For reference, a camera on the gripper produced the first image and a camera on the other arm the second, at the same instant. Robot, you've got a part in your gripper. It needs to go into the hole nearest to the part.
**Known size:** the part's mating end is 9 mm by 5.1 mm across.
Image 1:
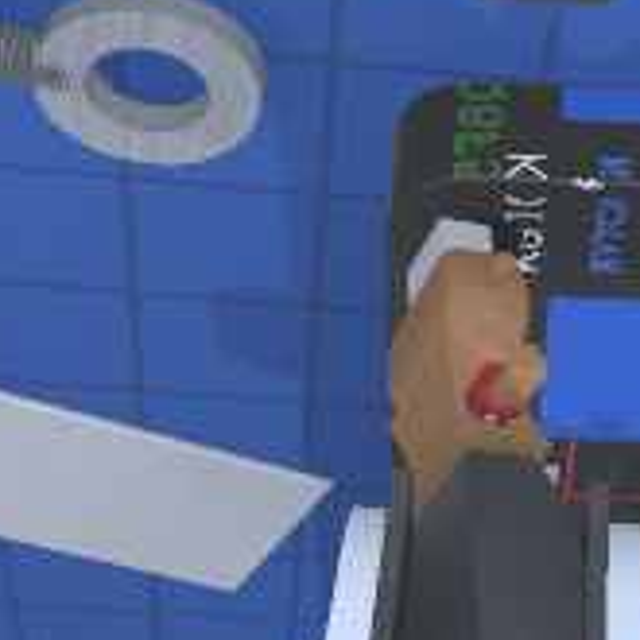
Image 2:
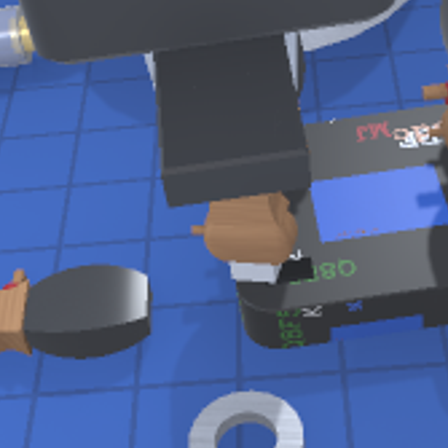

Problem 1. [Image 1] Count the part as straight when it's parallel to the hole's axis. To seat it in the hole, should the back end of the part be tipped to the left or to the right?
left

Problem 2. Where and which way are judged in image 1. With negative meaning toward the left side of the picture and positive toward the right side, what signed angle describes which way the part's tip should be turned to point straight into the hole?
+7°

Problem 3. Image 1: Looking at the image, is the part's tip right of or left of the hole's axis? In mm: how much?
left, 4 mm

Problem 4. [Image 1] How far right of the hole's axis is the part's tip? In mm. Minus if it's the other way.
-4

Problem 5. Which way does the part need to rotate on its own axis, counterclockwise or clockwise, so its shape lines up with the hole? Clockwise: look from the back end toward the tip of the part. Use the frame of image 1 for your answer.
counterclockwise

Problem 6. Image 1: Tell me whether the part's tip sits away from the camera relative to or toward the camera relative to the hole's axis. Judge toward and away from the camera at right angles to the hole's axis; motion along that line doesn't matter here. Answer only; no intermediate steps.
toward

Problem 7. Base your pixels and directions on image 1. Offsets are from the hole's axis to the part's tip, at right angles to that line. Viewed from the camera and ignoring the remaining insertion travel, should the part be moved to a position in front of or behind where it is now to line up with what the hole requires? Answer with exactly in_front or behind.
behind

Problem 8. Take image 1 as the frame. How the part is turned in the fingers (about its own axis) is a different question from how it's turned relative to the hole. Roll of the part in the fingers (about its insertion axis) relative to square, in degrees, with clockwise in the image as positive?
20°

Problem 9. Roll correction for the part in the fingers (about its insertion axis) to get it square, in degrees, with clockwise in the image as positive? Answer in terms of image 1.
-20°

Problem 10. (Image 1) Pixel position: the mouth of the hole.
(487, 249)

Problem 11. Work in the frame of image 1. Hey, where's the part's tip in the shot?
(447, 249)

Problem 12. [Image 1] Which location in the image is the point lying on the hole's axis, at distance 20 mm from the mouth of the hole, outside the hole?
(481, 424)

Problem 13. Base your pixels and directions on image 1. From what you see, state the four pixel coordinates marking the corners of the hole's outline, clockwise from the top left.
(457, 217), (521, 219), (516, 280), (455, 278)

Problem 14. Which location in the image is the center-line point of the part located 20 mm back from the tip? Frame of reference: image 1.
(466, 432)

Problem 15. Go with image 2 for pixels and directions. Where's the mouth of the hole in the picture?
(288, 271)

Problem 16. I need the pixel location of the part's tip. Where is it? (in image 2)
(257, 273)

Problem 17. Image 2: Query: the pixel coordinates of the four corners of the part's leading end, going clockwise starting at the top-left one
(240, 264), (280, 267), (274, 282), (233, 279)

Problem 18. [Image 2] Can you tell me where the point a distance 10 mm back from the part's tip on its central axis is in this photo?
(250, 234)

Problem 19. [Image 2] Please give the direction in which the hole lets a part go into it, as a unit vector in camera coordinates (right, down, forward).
[0.10, 0.69, 0.72]

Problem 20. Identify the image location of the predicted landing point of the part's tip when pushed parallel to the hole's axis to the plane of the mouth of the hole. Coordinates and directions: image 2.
(259, 289)

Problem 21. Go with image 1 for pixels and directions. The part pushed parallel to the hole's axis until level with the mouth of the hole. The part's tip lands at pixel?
(450, 207)
